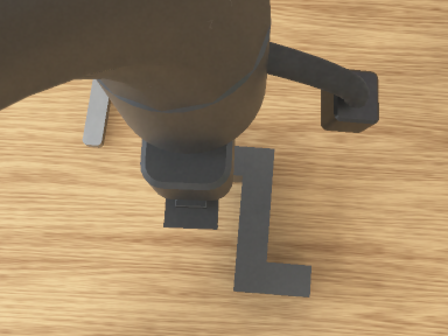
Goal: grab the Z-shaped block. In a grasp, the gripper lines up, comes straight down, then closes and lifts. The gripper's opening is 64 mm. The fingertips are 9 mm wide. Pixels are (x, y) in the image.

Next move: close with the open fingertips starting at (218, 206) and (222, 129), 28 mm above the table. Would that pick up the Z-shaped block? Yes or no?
Yes
